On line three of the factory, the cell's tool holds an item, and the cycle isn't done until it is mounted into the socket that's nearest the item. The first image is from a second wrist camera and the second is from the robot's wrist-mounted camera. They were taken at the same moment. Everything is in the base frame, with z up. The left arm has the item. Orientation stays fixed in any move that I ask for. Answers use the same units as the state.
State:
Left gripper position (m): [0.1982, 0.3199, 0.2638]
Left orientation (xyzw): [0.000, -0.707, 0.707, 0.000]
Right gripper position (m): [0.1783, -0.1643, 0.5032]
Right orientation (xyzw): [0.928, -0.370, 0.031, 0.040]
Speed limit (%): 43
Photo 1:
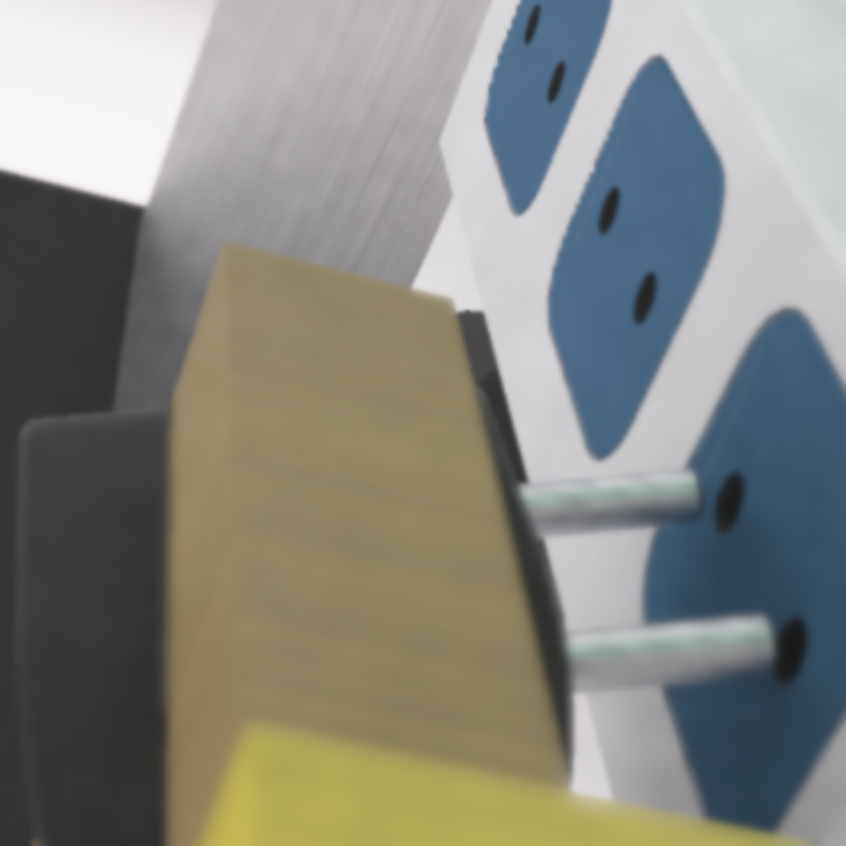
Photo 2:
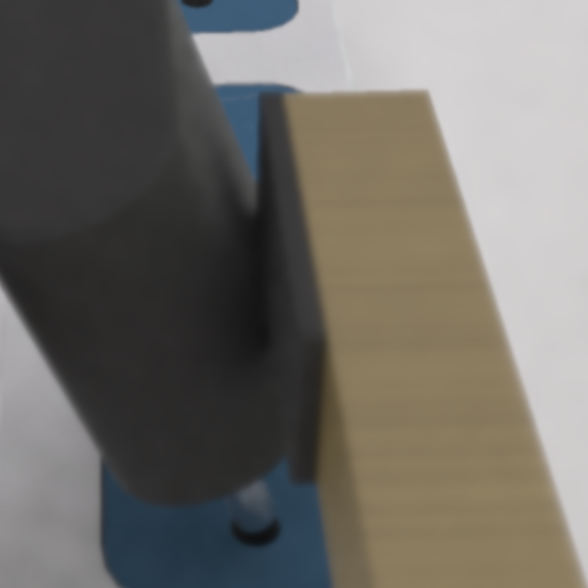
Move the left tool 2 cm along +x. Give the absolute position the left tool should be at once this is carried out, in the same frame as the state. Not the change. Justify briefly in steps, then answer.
Now at [0.1982, 0.3199, 0.2638]
Move by [0.0200, 0.0000, 0.0000]
x: 0.1982 + 0.0200 = 0.2182
y: 0.3199 + 0.0000 = 0.3199
z: 0.2638 + 0.0000 = 0.2638
So: [0.2182, 0.3199, 0.2638]
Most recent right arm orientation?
[0.928, -0.370, 0.031, 0.040]
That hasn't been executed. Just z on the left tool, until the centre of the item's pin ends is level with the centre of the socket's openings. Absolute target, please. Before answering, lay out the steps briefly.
Now at [0.1982, 0.3199, 0.2638]
Move by [0.0000, 0.0000, -0.0021]
x: 0.1982 + 0.0000 = 0.1982
y: 0.3199 + 0.0000 = 0.3199
z: 0.2638 - 0.0021 = 0.2617
So: [0.1982, 0.3199, 0.2617]
